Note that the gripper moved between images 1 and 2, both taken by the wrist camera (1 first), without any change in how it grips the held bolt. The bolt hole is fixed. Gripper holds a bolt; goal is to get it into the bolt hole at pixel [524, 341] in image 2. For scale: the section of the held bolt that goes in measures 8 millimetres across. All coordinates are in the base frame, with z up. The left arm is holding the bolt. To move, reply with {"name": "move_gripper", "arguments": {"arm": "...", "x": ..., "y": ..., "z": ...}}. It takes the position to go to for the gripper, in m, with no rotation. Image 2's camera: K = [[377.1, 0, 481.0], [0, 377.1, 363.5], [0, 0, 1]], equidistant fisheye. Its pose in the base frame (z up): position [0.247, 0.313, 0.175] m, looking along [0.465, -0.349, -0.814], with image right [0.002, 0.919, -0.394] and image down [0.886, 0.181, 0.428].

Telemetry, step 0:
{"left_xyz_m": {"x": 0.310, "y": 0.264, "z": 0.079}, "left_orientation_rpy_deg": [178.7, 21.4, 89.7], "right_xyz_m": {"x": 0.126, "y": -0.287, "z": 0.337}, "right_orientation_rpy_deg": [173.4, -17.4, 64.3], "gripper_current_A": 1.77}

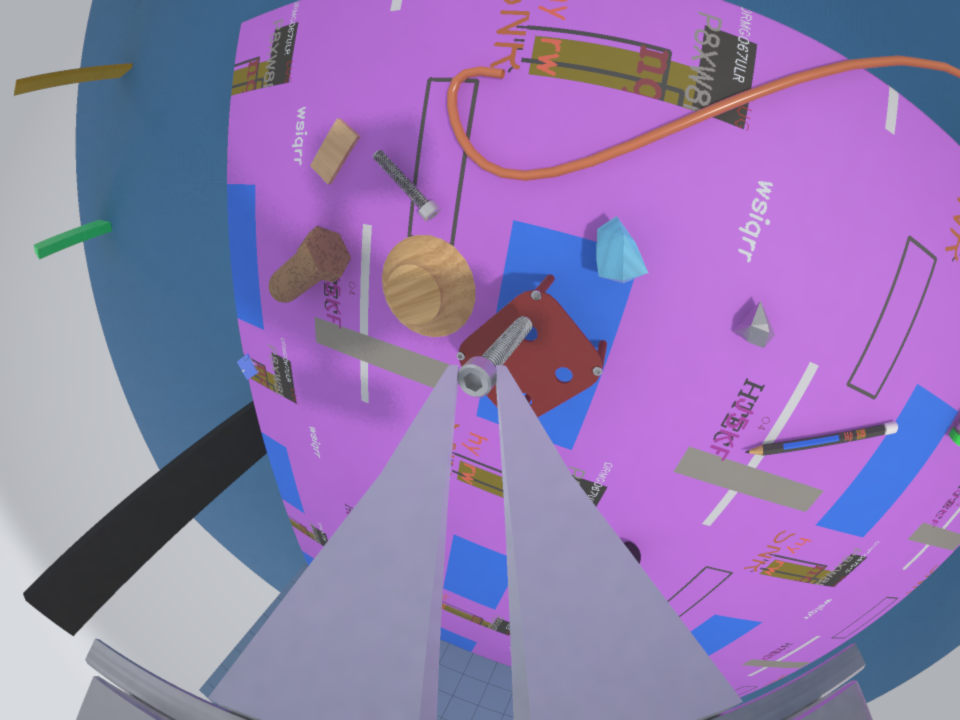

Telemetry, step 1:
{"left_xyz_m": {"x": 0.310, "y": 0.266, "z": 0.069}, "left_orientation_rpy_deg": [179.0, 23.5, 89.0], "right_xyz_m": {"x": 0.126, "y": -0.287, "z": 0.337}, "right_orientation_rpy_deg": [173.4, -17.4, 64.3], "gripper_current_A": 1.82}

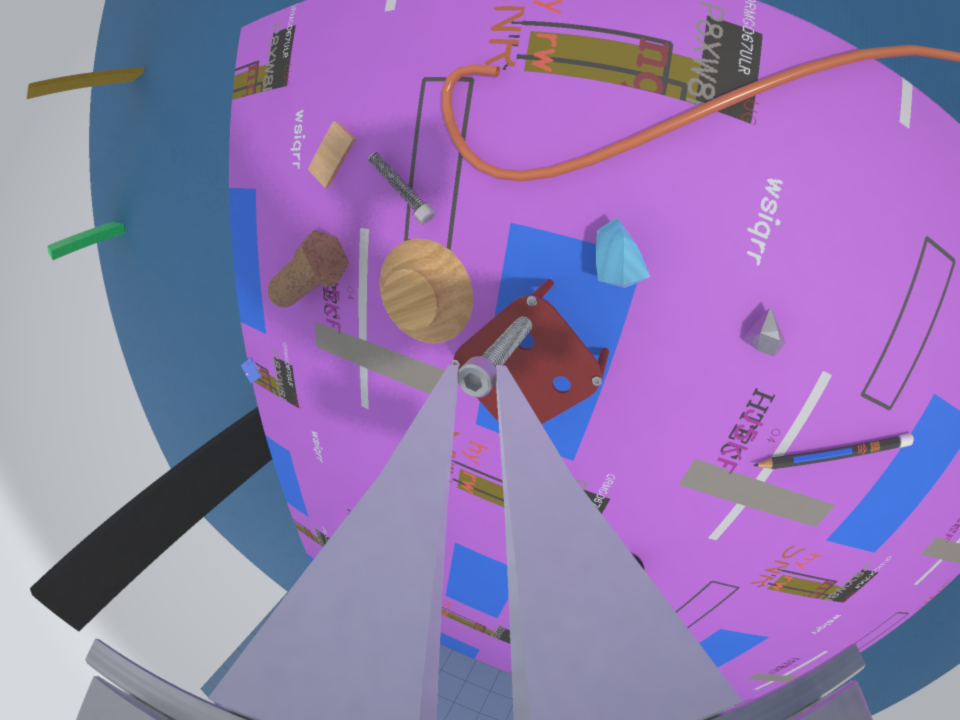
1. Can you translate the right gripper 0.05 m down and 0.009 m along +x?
{"name": "move_gripper", "arguments": {"arm": "right", "x": 0.135, "y": -0.287, "z": 0.287}}
